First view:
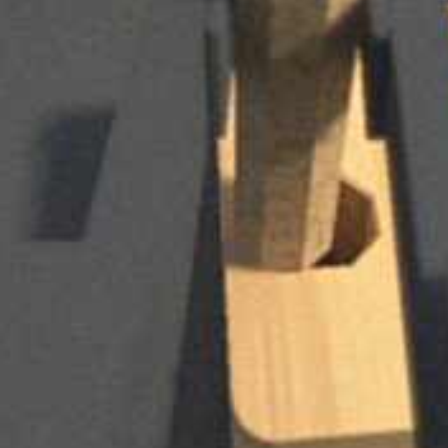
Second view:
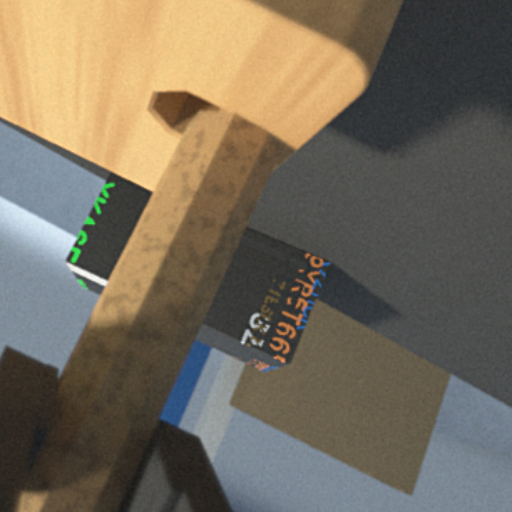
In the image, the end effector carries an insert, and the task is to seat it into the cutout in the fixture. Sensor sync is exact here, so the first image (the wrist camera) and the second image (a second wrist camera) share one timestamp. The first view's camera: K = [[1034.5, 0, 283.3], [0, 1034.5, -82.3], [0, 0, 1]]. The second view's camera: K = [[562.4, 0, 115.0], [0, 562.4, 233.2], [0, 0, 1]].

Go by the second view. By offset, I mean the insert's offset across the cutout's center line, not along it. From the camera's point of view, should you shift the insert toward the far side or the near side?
The far side

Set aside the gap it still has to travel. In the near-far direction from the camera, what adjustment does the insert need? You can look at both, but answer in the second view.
Move it farther from the camera.

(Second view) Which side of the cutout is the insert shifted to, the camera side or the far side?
The camera side, 1 mm.

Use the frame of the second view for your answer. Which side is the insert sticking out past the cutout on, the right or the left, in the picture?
right
